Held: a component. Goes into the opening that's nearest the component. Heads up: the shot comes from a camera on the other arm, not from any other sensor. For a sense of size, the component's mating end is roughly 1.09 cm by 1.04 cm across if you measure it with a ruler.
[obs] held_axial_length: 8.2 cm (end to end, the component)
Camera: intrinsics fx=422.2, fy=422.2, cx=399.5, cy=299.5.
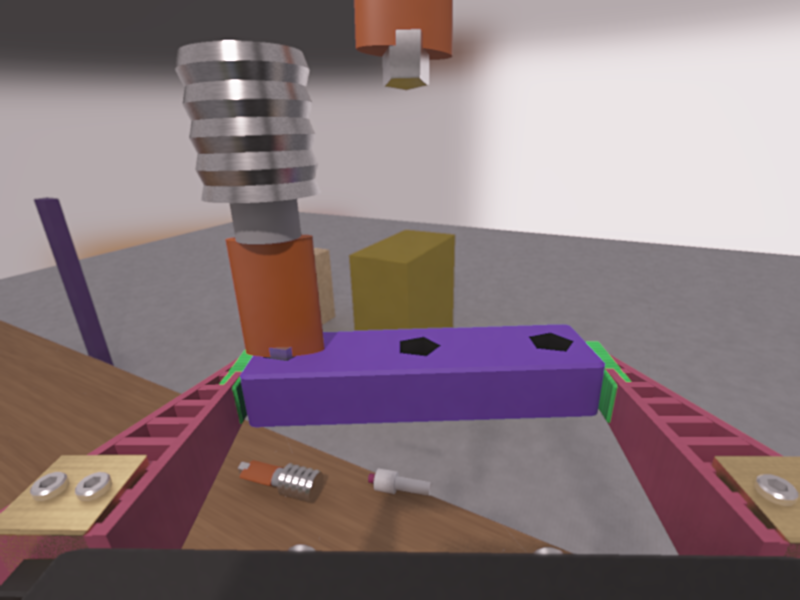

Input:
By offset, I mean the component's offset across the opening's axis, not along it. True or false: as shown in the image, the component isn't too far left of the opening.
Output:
False
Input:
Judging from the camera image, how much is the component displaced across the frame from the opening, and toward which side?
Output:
2 mm toward the left
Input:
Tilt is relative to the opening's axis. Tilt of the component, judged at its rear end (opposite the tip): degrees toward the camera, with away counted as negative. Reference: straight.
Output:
-9°
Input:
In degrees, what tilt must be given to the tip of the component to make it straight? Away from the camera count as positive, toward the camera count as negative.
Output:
+9°
